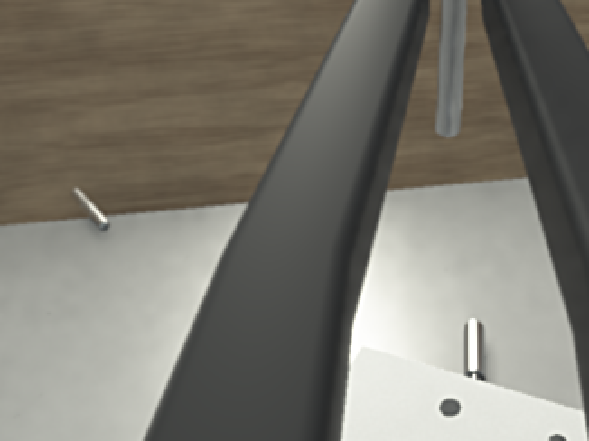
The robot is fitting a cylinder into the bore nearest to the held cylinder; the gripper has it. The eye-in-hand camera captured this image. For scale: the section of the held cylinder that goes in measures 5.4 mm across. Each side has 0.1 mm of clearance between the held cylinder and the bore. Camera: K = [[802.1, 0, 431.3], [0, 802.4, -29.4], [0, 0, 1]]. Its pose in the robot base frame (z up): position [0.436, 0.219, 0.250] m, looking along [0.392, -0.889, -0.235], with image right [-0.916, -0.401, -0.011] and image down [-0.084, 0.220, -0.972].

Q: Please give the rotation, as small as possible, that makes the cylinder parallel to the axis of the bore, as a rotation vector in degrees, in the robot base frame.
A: [9, 8, -1]
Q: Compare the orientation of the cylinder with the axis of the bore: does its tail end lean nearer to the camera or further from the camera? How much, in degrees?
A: Nearer, 11°
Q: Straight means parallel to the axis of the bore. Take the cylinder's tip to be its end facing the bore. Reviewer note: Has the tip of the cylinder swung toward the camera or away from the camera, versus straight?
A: The tip has swung 11° away from the camera.
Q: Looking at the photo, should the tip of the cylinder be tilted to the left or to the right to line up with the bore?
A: To the right.
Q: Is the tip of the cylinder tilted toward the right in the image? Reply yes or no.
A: no
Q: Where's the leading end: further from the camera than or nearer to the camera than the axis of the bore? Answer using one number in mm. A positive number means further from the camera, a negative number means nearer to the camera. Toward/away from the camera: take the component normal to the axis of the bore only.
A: -0.1
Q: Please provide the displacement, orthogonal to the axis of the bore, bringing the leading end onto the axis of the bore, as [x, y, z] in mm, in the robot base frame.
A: [2.7, 1.1, -0.1]
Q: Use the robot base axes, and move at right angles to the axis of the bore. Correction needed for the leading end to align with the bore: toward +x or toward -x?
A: +x
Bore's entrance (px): (450, 407)
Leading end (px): (447, 130)
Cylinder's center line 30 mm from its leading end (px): (453, 16)
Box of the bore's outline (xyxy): [439, 398, 461, 416]
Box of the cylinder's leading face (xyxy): [437, 123, 457, 137]
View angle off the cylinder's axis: 49°
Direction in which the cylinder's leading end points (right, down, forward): [-0.03, 0.87, 0.50]
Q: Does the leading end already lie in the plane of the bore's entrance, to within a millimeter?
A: No
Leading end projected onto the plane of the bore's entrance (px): (461, 407)
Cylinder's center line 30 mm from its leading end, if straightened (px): (441, 3)
